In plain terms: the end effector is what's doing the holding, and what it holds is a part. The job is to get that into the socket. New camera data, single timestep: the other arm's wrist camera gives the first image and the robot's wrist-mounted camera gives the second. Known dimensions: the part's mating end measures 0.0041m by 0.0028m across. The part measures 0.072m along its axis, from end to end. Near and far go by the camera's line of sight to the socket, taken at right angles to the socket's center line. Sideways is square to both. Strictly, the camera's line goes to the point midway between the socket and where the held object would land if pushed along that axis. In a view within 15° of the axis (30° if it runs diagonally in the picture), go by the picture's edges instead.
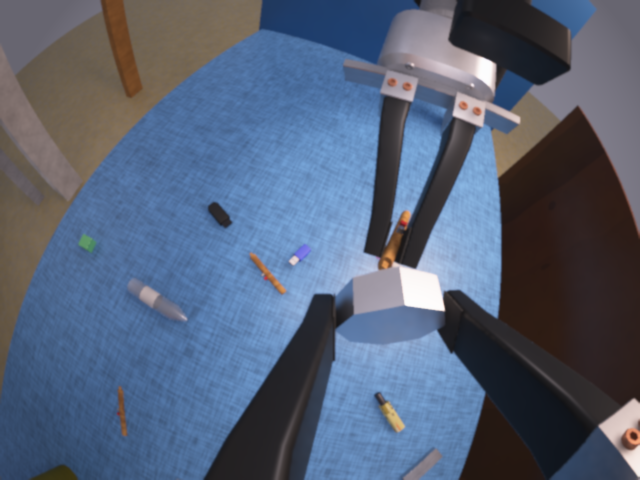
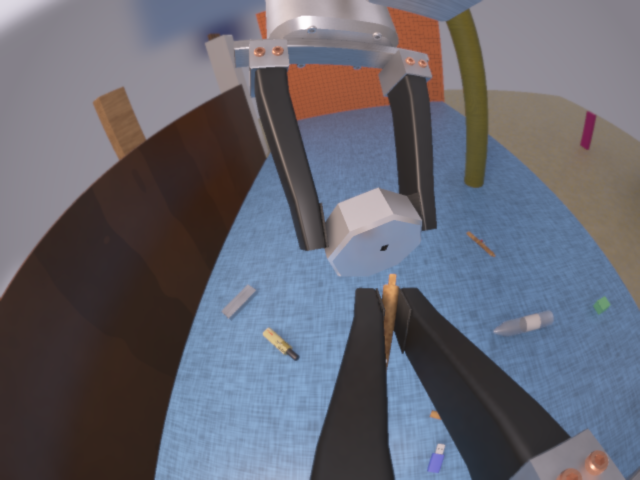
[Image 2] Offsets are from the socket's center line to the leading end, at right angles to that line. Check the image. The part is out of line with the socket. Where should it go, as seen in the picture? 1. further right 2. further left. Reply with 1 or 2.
1
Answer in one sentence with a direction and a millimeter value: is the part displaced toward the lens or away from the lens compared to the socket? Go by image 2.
It is displaced 2 mm away from the lens.
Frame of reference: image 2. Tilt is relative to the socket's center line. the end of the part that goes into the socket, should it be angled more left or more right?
left
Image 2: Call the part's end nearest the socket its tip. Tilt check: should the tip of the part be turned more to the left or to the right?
left
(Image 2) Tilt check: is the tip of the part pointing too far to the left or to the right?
right
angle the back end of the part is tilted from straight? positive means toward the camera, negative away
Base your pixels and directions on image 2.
-10°
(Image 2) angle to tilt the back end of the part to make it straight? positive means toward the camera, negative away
+10°
